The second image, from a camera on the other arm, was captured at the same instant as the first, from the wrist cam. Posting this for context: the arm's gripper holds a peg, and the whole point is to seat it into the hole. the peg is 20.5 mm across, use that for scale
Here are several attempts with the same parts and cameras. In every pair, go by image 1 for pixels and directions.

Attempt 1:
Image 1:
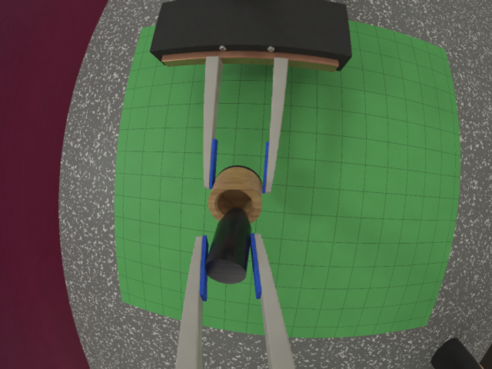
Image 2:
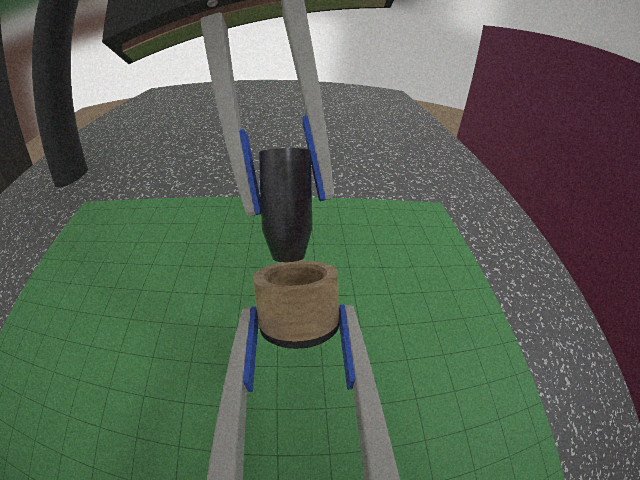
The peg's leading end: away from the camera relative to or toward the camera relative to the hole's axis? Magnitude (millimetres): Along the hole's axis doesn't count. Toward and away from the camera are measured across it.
2.5 mm away
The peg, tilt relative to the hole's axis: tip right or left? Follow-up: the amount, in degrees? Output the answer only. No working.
1° right
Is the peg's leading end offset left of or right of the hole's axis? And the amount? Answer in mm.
2.9 mm right
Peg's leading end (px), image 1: [237, 216]

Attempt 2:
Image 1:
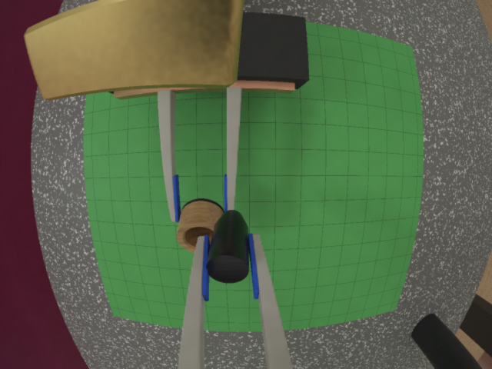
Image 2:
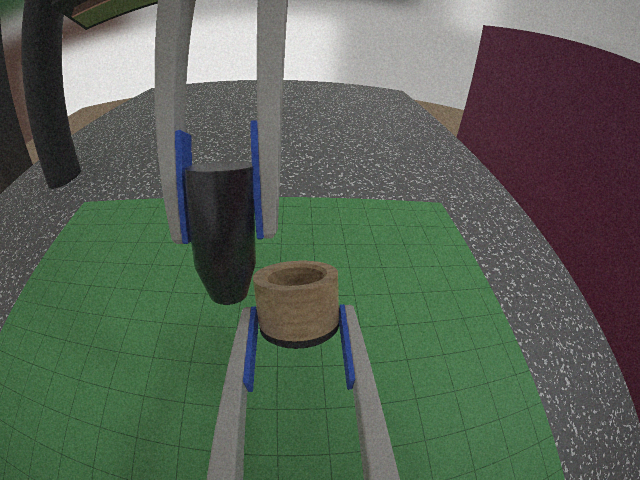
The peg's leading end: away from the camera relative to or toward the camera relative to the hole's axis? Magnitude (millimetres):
23.4 mm toward
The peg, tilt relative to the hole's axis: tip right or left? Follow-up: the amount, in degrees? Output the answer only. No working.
6° right
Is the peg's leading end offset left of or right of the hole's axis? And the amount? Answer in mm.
20.5 mm right
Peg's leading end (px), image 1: [232, 218]

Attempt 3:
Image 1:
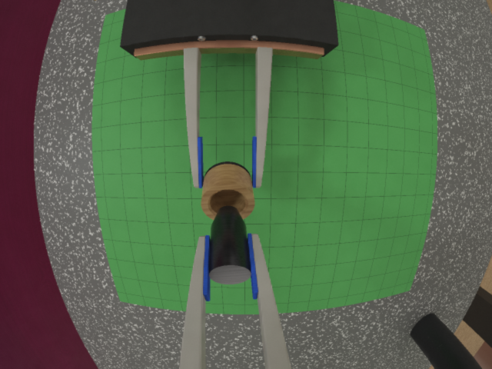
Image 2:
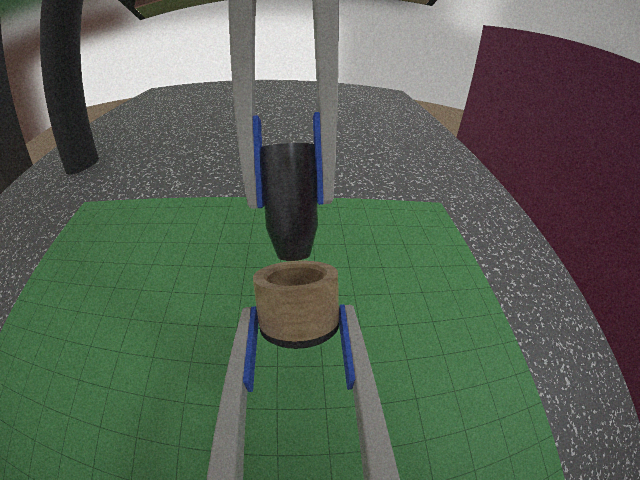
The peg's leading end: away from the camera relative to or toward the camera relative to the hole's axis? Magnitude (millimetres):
0.0 mm
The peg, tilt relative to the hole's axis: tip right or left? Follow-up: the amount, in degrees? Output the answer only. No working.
0°
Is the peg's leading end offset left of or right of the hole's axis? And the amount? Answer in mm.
0.0 mm
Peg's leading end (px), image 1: [228, 213]

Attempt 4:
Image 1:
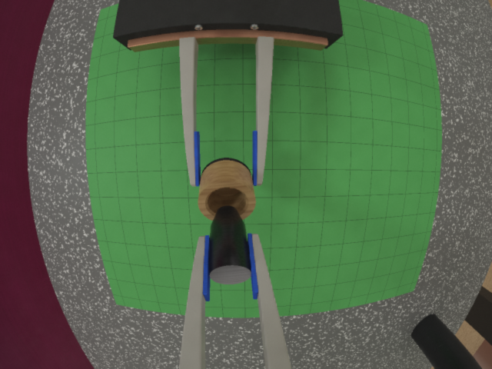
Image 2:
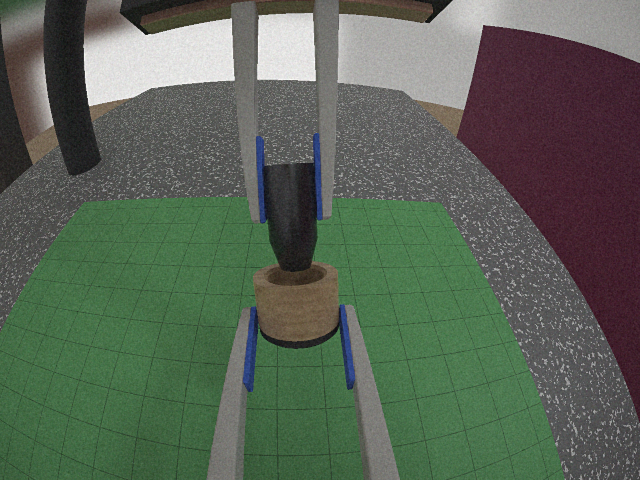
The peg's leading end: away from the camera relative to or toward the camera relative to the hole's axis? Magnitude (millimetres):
7.2 mm away
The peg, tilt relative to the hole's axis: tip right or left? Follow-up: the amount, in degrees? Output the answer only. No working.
1° left
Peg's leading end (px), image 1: [227, 213]
